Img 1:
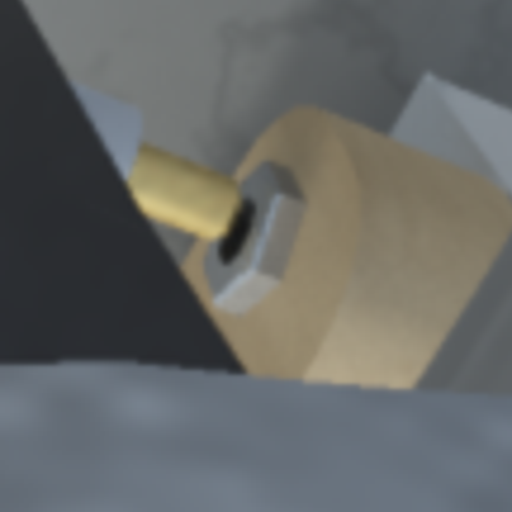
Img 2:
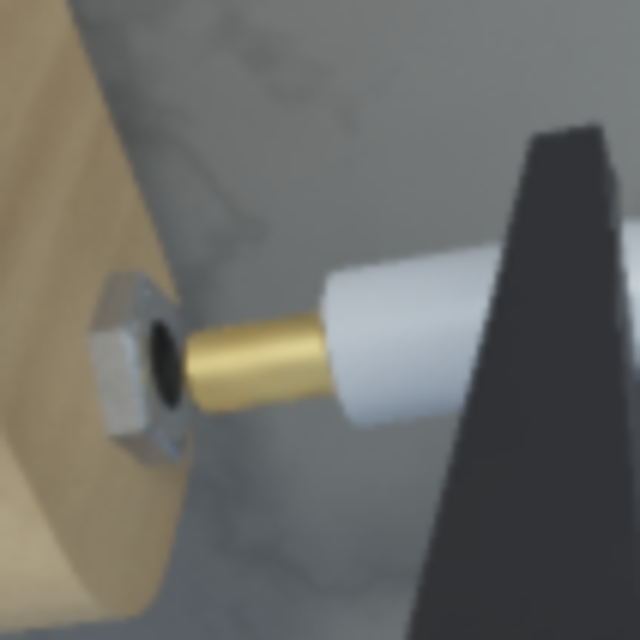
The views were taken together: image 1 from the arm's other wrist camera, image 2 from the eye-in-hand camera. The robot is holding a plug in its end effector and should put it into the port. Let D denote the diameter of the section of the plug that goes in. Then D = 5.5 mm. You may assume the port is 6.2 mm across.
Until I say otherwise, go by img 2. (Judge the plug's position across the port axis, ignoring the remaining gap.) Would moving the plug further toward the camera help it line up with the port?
Yes
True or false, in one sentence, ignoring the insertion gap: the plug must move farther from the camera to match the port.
False, it must not move farther from the camera.
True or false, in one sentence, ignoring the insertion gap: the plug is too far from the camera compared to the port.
True, it is too far from the camera.
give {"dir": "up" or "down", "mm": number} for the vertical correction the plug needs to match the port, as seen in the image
{"dir": "up", "mm": 0.9}
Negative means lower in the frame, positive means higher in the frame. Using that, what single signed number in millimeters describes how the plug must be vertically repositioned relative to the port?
+0.9 mm
